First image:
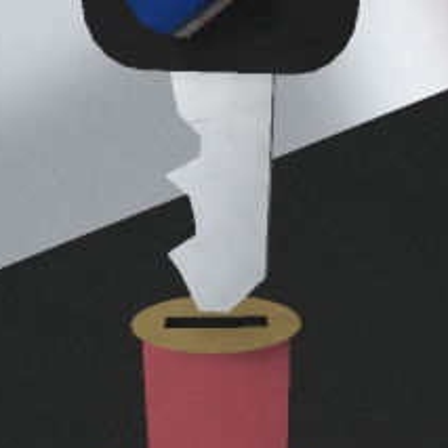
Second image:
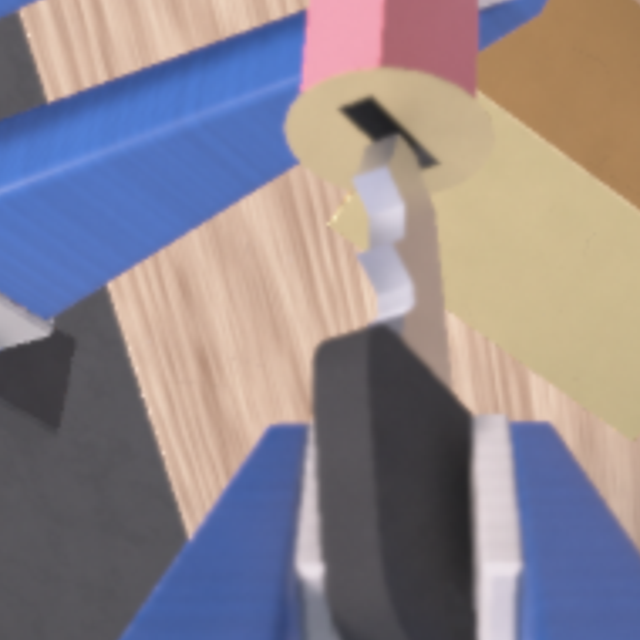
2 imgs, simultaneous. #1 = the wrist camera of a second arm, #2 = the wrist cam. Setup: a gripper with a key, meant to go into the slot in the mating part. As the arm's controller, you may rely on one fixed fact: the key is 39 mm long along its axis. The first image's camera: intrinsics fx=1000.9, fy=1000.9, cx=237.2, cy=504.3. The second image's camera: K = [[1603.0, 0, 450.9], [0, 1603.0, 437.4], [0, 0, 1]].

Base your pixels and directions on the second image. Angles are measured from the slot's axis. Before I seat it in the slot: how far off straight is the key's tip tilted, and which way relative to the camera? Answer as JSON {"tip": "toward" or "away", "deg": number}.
{"tip": "away", "deg": 2}
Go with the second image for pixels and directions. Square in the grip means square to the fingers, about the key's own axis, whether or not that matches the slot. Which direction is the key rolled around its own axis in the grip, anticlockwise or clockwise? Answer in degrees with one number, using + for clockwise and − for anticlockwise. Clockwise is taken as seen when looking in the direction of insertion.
-24
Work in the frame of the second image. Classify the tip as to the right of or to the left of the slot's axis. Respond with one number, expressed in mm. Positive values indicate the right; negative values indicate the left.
0.1
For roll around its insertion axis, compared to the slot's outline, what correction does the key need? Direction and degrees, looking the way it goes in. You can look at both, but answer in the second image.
Counterclockwise 8°
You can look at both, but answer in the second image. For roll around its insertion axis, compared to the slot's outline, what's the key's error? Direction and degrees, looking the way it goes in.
Clockwise 8°
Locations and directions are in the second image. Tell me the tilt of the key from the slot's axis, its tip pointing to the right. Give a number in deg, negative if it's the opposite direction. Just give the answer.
-6
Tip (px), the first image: (215, 308)
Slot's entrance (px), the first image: (216, 322)
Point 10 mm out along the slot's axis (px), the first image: (214, 202)
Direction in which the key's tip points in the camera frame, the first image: [-0.03, 0.92, 0.40]
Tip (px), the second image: (390, 149)
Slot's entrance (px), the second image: (390, 136)
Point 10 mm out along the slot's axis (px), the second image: (383, 259)
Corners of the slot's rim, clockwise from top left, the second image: (336, 107), (371, 94), (441, 163), (406, 175)
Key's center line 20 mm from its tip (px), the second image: (411, 405)
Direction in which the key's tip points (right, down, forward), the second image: [-0.09, -0.88, 0.47]
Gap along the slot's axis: 1.2 mm
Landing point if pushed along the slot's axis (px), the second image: (391, 135)
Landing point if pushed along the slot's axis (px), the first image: (216, 322)
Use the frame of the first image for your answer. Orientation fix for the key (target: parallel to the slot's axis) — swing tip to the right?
Yes
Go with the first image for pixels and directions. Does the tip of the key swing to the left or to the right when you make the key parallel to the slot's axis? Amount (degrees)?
2° right
